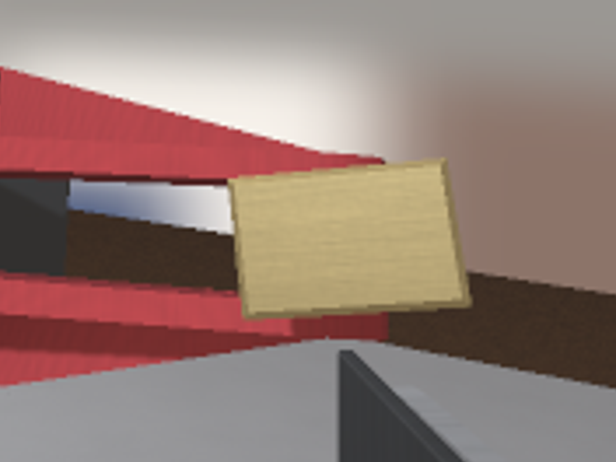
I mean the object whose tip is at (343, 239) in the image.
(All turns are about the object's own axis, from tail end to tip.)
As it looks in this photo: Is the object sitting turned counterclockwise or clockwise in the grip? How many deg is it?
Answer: 8° counterclockwise

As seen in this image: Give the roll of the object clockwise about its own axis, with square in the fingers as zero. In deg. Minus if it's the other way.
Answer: -8
